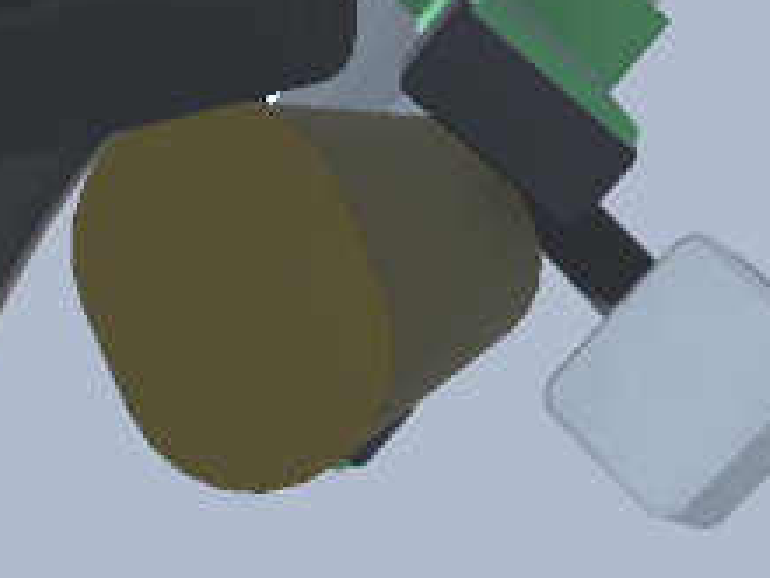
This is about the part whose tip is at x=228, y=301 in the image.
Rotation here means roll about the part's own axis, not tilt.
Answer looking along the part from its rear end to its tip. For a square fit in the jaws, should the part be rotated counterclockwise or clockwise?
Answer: Clockwise
